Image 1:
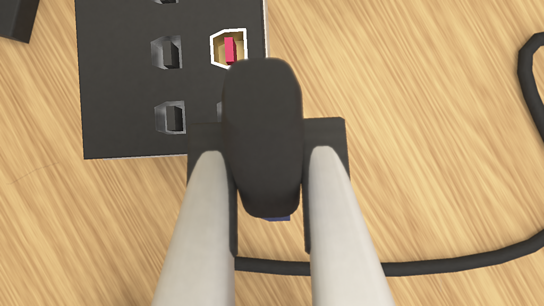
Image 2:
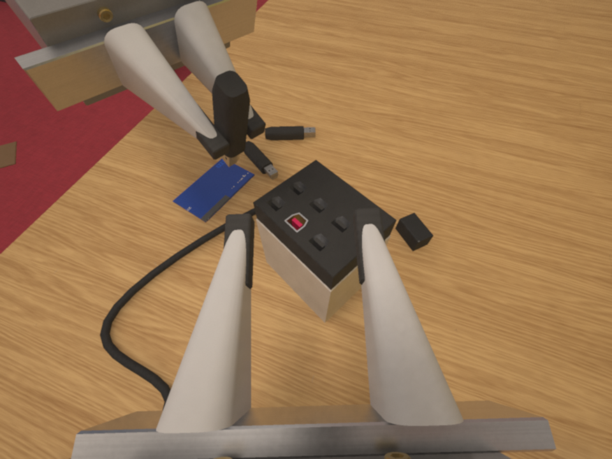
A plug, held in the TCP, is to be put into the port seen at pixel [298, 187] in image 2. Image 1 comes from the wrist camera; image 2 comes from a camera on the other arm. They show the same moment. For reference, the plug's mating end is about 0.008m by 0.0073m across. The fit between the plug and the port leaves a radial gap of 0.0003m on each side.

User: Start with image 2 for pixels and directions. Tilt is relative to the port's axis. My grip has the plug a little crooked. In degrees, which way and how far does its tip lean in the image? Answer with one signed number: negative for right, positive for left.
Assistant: 11°
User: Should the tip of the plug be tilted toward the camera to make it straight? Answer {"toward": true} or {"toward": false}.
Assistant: {"toward": true}
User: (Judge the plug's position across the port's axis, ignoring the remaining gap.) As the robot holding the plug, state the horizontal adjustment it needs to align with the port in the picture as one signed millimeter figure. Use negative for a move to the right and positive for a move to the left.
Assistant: -33.7 mm
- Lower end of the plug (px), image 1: [272, 203]
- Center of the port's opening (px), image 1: [170, 117]
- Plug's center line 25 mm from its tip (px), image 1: [268, 164]
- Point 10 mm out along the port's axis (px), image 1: [161, 115]
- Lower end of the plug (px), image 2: [230, 157]
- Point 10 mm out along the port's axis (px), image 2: [297, 175]
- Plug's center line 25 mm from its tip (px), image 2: [230, 128]
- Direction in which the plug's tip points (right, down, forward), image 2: [-0.25, 0.27, 0.93]
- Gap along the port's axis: 25.6 mm
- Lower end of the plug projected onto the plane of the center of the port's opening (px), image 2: [239, 190]
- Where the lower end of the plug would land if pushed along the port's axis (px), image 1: [274, 193]
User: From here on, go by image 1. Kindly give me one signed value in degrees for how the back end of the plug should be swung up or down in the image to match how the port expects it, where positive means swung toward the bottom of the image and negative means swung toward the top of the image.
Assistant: +22°
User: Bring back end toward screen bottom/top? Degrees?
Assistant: Toward screen bottom, 22°
